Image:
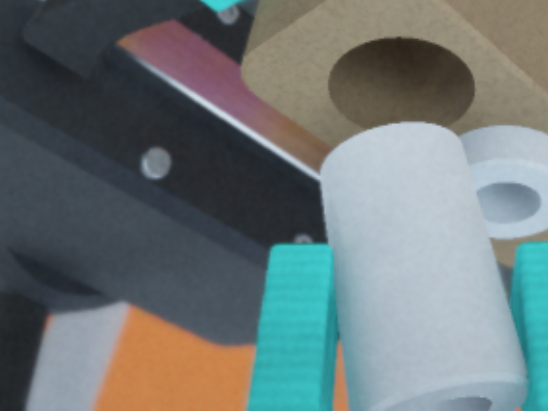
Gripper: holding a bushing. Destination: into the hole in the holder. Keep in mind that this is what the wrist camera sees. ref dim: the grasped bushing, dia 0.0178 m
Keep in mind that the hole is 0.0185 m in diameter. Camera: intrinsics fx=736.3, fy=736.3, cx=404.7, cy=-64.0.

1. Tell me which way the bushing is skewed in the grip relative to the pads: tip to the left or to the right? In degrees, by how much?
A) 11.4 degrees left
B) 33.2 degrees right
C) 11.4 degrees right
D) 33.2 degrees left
A

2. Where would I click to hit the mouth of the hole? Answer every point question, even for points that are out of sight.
(401, 89)

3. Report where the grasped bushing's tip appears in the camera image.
(392, 165)

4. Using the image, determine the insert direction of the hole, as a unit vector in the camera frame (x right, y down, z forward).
[0.03, -0.60, 0.80]

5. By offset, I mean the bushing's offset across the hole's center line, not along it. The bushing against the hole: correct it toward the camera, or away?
toward the camera

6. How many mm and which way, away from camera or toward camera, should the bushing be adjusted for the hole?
5.7 mm toward the camera.

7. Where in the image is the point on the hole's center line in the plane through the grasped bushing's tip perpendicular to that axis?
(399, 136)

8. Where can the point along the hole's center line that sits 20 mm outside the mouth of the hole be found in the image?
(394, 237)

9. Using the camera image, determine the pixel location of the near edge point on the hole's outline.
(404, 37)

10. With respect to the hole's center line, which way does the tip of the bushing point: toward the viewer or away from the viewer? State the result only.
toward

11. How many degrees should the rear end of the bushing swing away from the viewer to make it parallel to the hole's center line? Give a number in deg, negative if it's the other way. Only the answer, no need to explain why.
-4.7

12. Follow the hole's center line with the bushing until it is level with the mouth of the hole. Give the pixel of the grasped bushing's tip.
(395, 118)

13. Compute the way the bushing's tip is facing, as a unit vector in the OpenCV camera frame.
[-0.19, -0.66, 0.72]

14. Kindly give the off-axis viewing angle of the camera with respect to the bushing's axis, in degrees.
60.1 degrees

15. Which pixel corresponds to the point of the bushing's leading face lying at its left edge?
(320, 176)

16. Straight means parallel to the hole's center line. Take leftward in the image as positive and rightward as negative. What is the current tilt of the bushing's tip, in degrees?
13.1°

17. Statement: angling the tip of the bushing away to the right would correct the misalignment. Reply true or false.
true
